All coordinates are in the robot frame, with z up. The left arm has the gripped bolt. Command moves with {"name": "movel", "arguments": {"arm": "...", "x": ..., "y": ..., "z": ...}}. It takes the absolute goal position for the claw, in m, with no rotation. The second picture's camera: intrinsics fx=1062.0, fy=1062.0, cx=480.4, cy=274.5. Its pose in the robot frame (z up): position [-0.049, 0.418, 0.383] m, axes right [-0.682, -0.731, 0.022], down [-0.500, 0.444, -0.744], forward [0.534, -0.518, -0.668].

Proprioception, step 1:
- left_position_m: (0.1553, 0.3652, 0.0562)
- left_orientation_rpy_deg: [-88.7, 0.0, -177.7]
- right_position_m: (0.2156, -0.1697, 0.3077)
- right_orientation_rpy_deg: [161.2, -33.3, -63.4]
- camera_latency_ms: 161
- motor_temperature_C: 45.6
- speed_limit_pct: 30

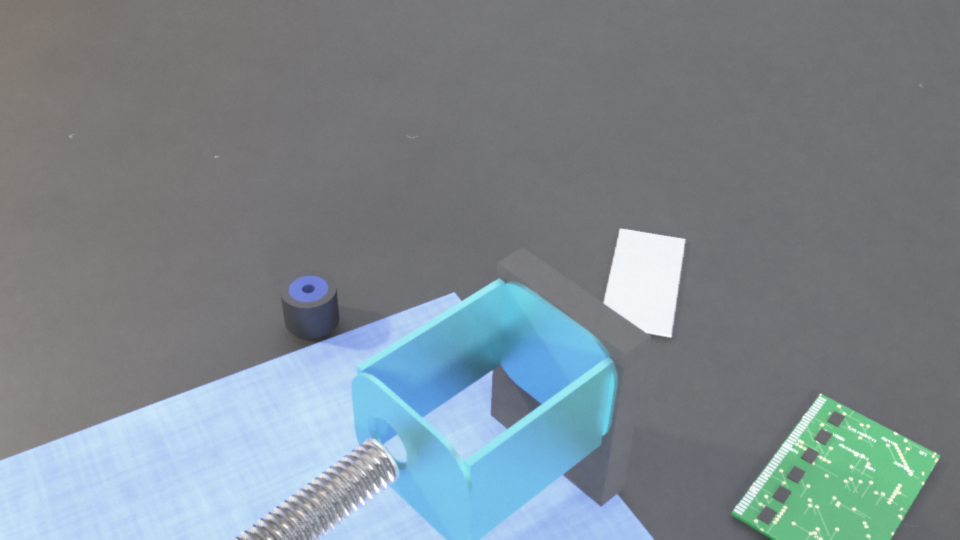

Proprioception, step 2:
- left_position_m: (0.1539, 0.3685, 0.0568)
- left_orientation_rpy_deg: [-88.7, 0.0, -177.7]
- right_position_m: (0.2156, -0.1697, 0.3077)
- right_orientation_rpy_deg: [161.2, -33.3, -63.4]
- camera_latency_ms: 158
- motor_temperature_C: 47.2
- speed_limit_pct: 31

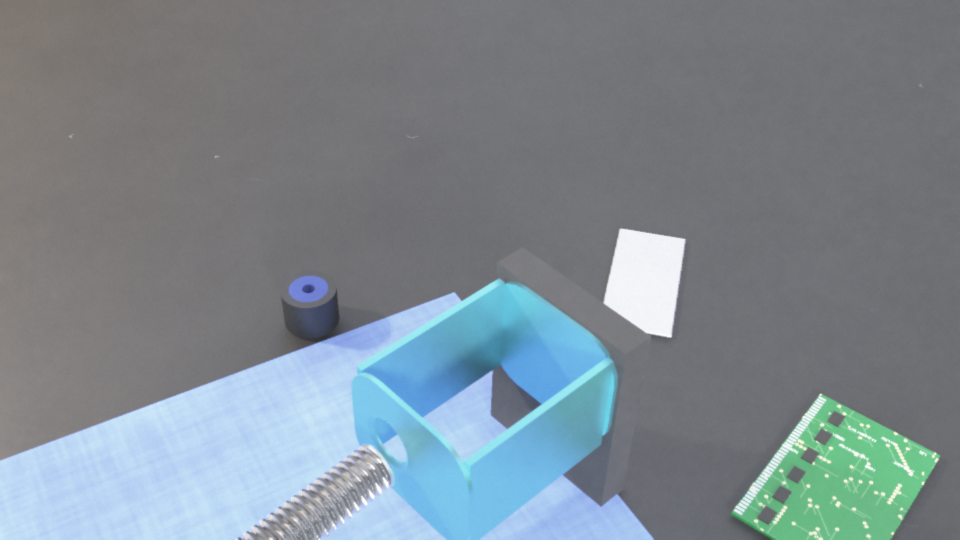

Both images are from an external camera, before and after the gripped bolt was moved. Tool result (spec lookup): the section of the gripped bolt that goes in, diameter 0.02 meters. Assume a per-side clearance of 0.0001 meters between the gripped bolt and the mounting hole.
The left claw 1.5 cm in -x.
{"name": "movel", "arguments": {"arm": "left", "x": 0.1389, "y": 0.3685, "z": 0.0568}}
